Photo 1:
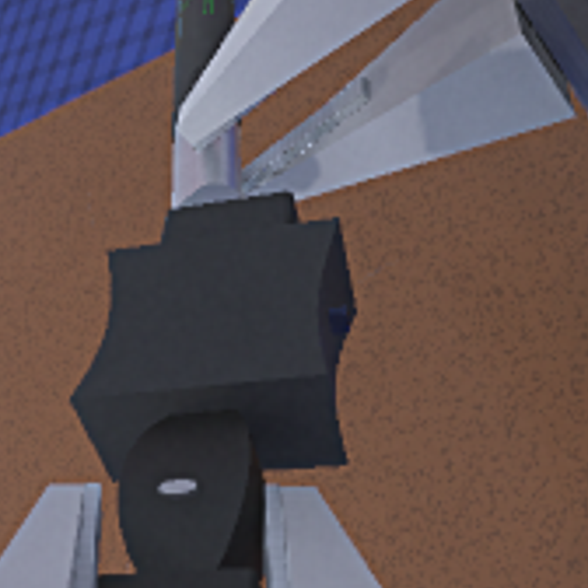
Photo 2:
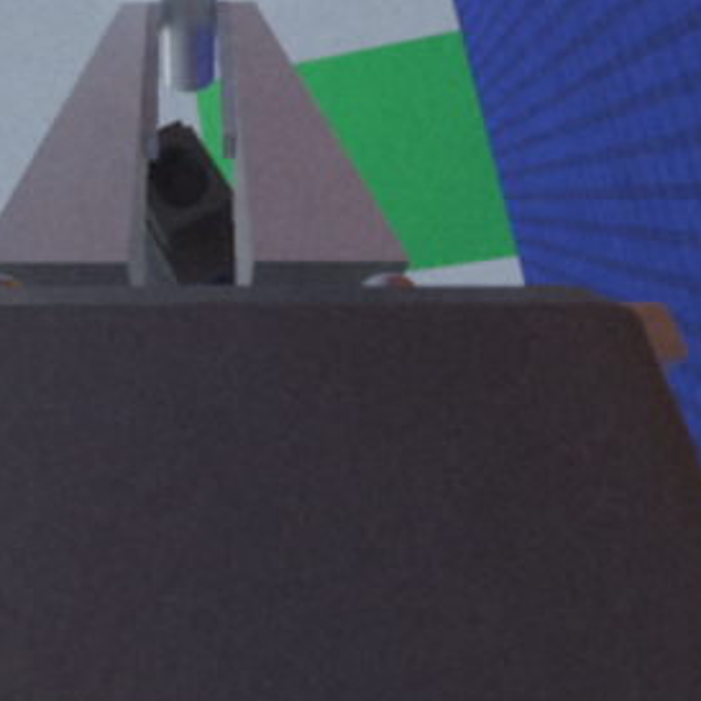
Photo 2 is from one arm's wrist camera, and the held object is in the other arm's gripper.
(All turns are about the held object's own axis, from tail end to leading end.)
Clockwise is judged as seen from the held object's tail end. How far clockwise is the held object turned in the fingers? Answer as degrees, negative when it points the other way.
-16.0
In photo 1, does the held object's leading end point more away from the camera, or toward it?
away
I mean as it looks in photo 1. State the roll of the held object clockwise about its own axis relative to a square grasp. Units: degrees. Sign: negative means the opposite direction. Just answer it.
-16.0
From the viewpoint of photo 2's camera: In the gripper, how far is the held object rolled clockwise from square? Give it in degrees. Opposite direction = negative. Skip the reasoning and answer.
16.0
